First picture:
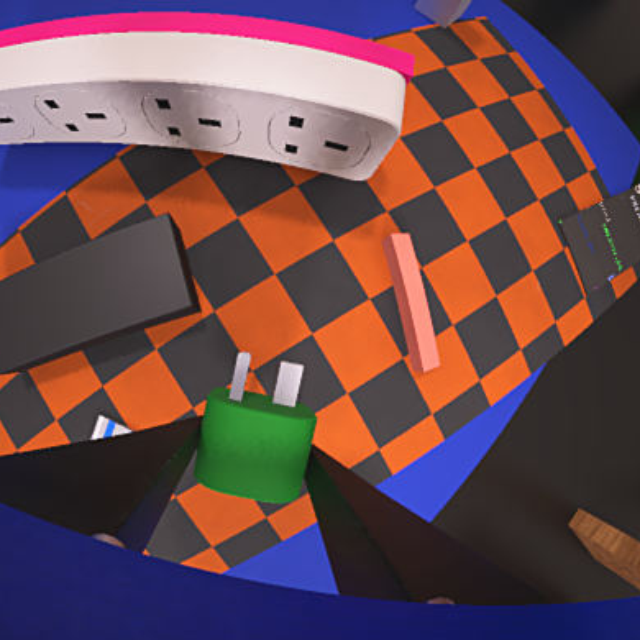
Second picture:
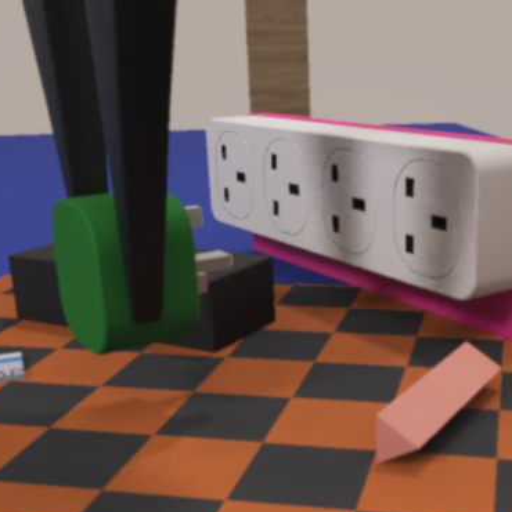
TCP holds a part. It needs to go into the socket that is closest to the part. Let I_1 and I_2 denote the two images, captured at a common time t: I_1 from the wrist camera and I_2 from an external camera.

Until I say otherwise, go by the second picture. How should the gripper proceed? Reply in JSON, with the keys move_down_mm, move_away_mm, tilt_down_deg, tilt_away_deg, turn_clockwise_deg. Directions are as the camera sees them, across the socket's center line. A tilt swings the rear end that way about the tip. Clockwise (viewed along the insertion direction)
{"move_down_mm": -0.1, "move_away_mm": 0.0, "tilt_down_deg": 0, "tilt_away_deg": 0, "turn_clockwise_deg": 0}
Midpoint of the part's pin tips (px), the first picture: [271, 358]
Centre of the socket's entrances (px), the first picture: [317, 141]
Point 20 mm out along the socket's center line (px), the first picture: [308, 184]
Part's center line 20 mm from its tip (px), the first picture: [260, 412]
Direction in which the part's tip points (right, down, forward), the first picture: [0.21, -0.97, -0.12]
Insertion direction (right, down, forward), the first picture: [0.21, -0.97, -0.11]
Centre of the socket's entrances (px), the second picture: [425, 219]
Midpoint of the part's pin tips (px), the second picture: [216, 254]
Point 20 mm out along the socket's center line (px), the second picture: [383, 226]
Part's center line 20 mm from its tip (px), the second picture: [157, 264]
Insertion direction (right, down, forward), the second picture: [0.81, -0.20, 0.55]
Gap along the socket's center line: 87.4 mm
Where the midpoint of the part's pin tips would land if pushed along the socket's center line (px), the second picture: [425, 219]
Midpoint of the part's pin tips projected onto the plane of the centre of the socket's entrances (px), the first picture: [317, 141]
